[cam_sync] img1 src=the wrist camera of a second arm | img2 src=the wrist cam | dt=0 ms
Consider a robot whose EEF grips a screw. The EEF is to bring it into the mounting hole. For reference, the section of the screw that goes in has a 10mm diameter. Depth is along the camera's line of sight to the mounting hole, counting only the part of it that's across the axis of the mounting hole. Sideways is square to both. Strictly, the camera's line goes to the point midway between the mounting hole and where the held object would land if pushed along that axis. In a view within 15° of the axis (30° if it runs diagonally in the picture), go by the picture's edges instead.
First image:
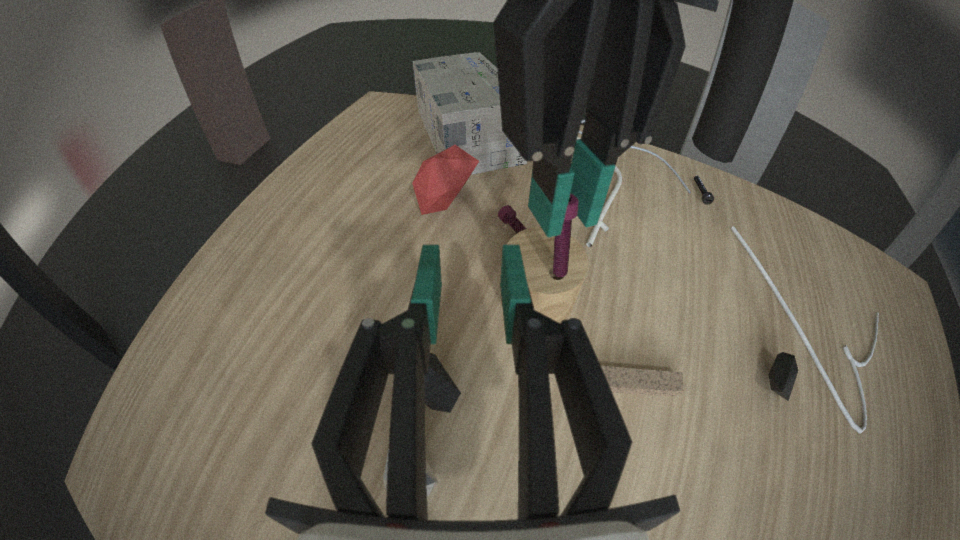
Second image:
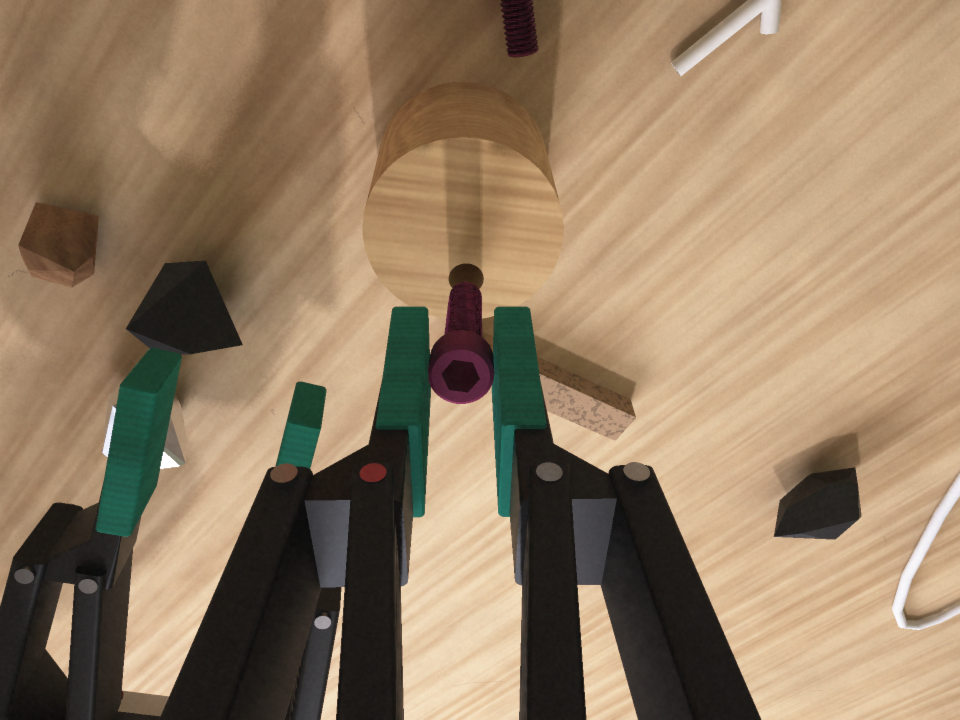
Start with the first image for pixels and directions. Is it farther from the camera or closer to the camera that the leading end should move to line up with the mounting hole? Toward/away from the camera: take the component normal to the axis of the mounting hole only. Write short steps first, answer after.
The first image: leading end at (560, 272), mounting hole at (557, 273)
The second image: leading end at (465, 296), mounting hole at (466, 278)
Let g be the gap along the axis, d the offset away from the first image's camera, and s the offset to the right in the first image
s ≈ 1.8 mm
In the first image it looks 1.3 mm out along the axis: 0.62 g + 0.79 d = 1.3
In the second image it looks 5.3 mm out along the axis: 0.5 g - 0.66 d + 0.56 s = 5.3
Solving: g = 5.3 mm, d = -2.5 mm
So: Farther
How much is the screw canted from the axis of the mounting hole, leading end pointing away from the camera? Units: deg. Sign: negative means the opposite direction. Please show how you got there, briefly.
If it were straight, the screw would be seen about 38° from end-on
It's seen about 47° from end-on
Its back end leans 47 - 38 = 9° farther from the camera, so its leading end points closer to the camera
So: -9
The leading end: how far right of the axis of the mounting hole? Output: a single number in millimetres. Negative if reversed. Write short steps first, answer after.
Leading end at (560, 272), mounting hole at (557, 273)
Gap along the axis ≈ 5.3 mm
Pushed straight in, it lands at (558, 277)
Its miss has a component of 2.7 px right
Scale that way ≈ 1.52 px/mm
Offset = 2.7 / 1.52 = 1.8 mm
So: 1.8
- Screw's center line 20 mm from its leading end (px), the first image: (561, 247)
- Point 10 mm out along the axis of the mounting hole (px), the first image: (559, 264)
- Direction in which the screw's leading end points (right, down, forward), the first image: [0.10, 0.74, 0.67]
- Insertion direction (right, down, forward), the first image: [0.01, 0.60, 0.80]
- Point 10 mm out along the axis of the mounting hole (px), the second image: (466, 296)
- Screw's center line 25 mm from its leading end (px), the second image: (463, 328)
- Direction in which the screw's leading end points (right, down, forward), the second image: [0.00, -0.41, 0.91]
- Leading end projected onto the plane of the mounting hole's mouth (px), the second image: (465, 287)
